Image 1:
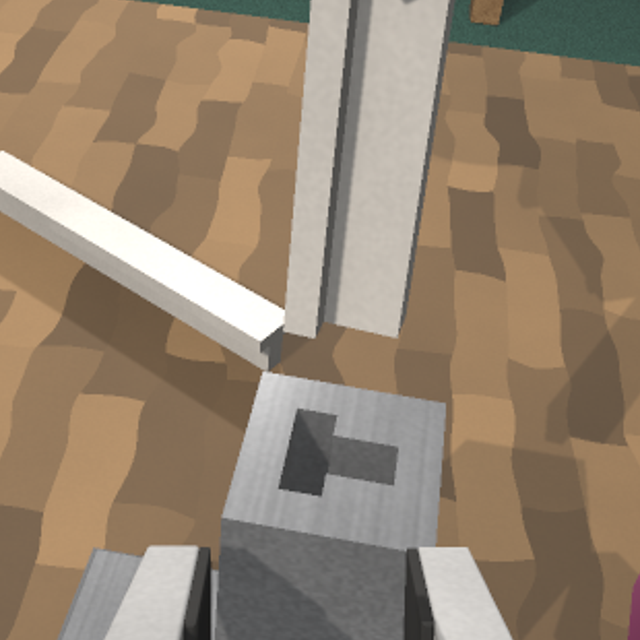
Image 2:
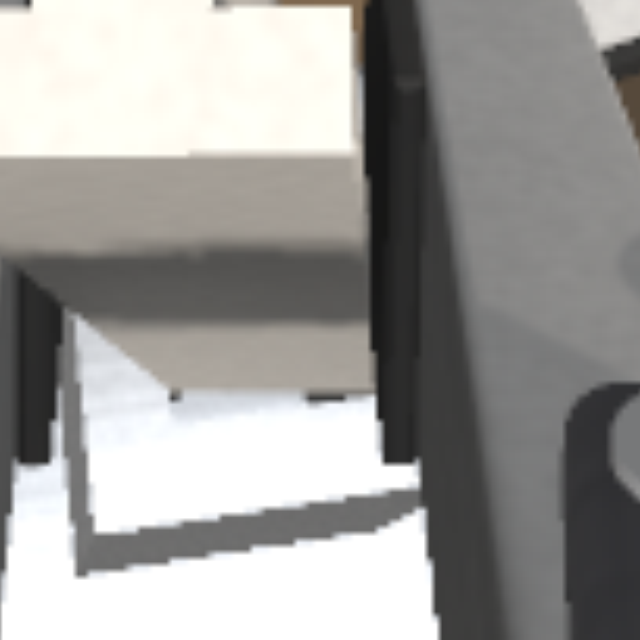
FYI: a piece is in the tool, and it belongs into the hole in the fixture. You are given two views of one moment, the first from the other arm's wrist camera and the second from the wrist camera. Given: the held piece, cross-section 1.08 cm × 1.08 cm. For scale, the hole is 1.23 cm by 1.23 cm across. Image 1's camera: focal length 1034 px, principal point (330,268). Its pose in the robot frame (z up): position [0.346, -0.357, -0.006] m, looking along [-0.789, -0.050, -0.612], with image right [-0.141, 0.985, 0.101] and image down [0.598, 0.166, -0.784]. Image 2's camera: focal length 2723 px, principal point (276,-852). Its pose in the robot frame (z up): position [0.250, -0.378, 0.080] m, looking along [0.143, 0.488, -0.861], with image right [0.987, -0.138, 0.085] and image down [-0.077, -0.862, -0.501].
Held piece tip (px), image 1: (349,315)
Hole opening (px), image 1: (342,456)
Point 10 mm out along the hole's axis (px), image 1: (352,392)
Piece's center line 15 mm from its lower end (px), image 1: (366,182)
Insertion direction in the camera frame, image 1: [-0.10, 0.78, 0.61]
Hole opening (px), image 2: (262,296)
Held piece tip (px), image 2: (274,279)
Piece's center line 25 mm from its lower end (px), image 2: (251,224)
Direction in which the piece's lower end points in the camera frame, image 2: [0.04, 0.46, 0.88]
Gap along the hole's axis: 20 mm
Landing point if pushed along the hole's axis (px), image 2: (246,326)
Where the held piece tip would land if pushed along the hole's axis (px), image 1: (330,446)
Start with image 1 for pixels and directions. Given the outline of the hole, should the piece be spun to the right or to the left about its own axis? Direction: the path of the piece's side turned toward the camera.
Right
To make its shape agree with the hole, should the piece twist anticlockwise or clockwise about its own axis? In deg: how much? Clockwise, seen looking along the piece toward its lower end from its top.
7.7° anticlockwise
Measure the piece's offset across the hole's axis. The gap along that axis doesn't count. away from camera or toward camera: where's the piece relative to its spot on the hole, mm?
away from camera, 1 mm
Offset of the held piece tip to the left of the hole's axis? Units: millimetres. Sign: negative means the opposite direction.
1
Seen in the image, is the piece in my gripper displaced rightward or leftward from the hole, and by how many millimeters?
Leftward, 1 mm
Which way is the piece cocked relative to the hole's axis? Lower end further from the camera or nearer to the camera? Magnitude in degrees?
7.5° nearer
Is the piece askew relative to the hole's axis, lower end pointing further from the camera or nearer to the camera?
Nearer
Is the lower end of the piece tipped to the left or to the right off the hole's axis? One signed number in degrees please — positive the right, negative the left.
1.3
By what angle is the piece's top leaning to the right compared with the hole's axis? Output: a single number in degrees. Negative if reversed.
-1.3
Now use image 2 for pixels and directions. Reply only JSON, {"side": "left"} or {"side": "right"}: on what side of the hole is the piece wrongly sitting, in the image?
{"side": "left"}
